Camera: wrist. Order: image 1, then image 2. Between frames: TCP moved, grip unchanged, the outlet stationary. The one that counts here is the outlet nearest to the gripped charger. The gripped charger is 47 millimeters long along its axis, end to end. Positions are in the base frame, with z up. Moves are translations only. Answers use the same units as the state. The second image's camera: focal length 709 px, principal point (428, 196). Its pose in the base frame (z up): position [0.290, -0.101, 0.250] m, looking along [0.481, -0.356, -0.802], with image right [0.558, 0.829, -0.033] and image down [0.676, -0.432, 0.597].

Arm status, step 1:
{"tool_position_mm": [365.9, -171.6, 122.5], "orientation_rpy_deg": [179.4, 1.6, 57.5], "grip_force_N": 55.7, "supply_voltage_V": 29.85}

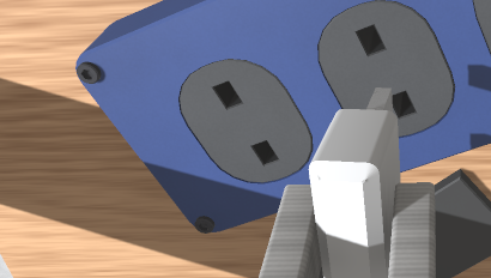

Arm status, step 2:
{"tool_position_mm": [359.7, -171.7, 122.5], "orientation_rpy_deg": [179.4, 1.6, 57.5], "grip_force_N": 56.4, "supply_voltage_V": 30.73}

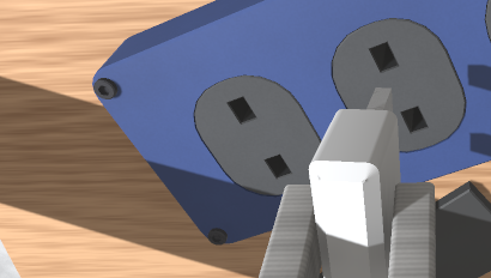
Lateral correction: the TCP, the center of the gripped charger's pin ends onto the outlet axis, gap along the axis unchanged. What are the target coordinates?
[361.7, -171.4, 122.5]
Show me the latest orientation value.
[179.4, 1.6, 57.5]
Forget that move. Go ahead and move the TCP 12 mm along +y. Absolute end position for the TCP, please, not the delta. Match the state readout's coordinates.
[359.7, -159.7, 122.5]
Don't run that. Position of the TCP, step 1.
[365.9, -171.6, 122.5]
